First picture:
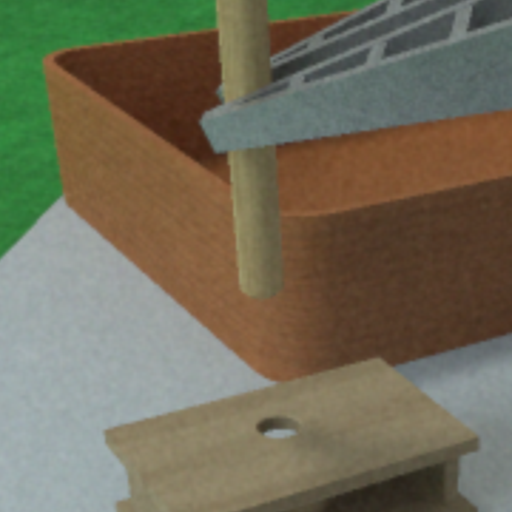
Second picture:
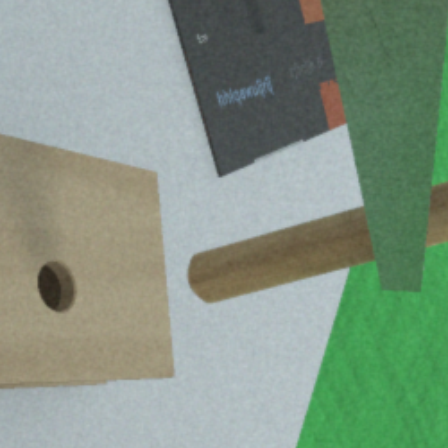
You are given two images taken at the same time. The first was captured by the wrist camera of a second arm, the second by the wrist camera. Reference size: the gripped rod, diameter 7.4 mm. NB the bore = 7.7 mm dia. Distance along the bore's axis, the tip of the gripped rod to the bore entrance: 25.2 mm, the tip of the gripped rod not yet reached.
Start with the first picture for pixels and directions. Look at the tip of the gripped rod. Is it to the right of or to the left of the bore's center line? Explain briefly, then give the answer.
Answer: Tip at (262, 292), bore at (279, 425)
Gap along the axis ≈ 25.2 mm
Pushed straight in, it lands at (271, 421)
Its miss has a component of 7.6 px to the left
Scale that way ≈ 5.64 px/mm
Offset = 7.6 / 5.64 = 1.3 mm
Answer: Left
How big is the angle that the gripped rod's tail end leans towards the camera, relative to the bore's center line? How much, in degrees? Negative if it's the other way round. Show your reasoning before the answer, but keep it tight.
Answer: Tip at (262, 292)
30 mm back along its center line: (250, 123)
If it were straight, that would be at (249, 114)
The difference has a component of 7.6 px nearer to the camera
At about 2.0 px/mm, that's 7.6 / 2.0 = 3.8 mm
Its tail end leans asin(3.8 / 30) = 7° that way, so its tip points further from the camera
Answer: +7
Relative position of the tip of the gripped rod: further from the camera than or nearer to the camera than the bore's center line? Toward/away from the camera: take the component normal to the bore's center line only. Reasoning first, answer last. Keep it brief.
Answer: The first picture: tip at (262, 292), bore at (279, 425)
The second picture: tip at (196, 280), bore at (57, 286)
Let g be the gap along the axis, d the offset away from the first picture's camera, and s the offset to the right in the first picture
s ≈ -1.3 mm
In the first picture it looks 22.7 mm out along the axis: 0.87 g + 0.49 d = 22.7
In the second picture it looks 2.1 mm across the axis (down is positive): 0.84 d - 0.55 s = 2.1
Solving: g = 25.2 mm, d = 1.6 mm
Answer: Further
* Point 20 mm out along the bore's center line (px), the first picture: (272, 323)
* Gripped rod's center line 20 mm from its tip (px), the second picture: (320, 246)
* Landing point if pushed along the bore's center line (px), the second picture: (61, 299)
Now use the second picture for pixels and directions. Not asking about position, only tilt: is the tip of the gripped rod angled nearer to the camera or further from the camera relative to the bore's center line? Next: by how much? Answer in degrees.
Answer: Nearer, 4 deg
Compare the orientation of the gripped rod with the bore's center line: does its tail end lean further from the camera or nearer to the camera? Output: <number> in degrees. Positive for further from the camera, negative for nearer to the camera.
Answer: +4
